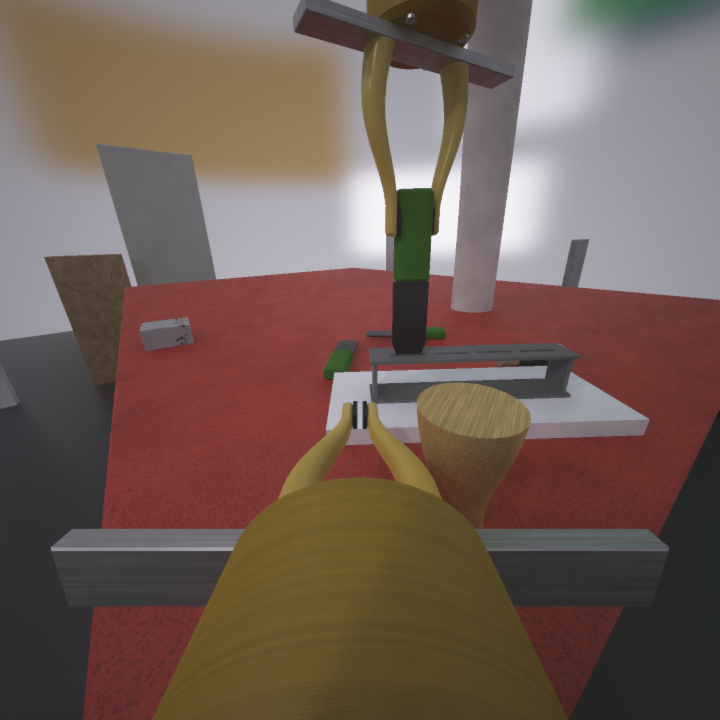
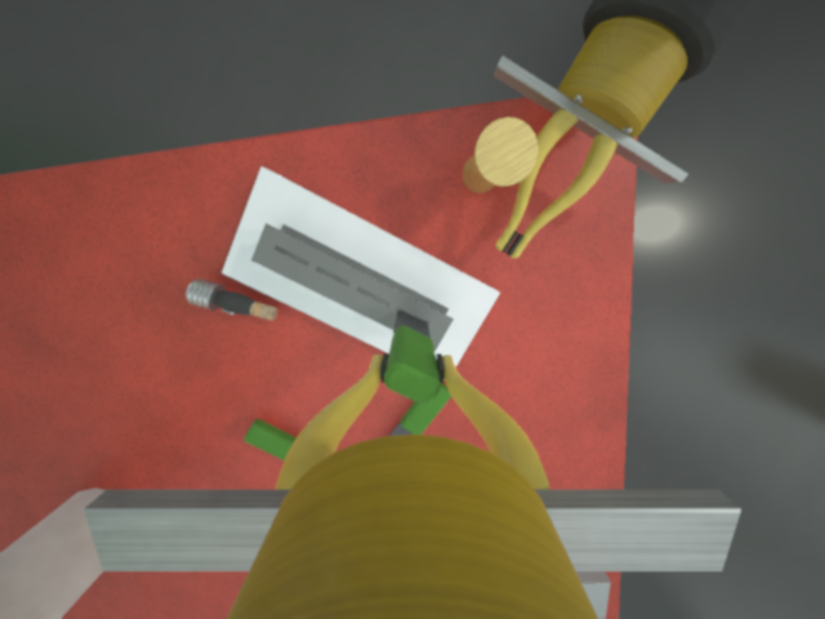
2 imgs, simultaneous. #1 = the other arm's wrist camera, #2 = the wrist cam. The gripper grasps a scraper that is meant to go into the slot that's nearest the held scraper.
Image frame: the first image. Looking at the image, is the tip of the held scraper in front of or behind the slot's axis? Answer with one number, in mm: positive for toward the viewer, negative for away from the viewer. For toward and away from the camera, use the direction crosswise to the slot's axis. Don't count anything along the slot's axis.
+0.4

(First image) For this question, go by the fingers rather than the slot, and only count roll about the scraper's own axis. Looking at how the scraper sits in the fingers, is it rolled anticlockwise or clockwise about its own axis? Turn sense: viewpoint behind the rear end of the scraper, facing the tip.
clockwise

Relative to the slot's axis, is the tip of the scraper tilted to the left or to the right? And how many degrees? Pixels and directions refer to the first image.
0.0 degrees
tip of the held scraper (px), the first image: (408, 353)
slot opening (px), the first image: (408, 354)
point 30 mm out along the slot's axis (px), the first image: (409, 315)
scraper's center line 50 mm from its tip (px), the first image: (410, 286)
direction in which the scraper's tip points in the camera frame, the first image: [0.03, 0.93, 0.36]
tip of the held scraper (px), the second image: (412, 316)
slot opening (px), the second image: (412, 316)
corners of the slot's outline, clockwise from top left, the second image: (398, 306), (429, 321), (426, 326), (395, 310)
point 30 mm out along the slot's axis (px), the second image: (412, 328)
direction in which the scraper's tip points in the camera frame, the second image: [0.00, -0.25, 0.97]
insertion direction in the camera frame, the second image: [0.00, -0.25, 0.97]
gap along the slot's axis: 0.8 mm
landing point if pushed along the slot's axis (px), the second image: (412, 315)
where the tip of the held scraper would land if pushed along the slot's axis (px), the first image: (408, 354)
